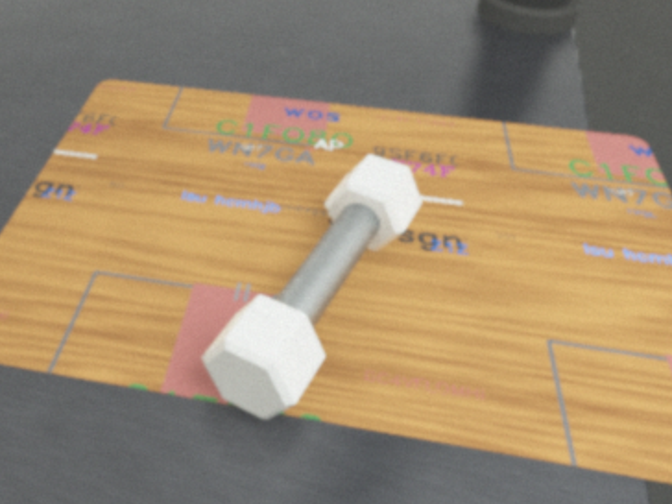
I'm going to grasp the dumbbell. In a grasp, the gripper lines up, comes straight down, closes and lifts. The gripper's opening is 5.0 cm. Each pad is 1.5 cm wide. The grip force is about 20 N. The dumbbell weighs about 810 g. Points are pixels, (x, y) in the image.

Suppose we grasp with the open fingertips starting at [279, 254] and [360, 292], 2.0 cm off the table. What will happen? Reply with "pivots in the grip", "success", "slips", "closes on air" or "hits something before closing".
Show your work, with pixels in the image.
Way in: clear.
The fingers overlap it by 1.4 cm from their tips.
Width at the pads: 2.4 cm
Once gripped, the pads press on it head-on.
Weight: about 810 g
Center of mass: [324, 270], 0.2 cm horizontally from the middle of where it's gripped
The pads can hold that.
Answer: success
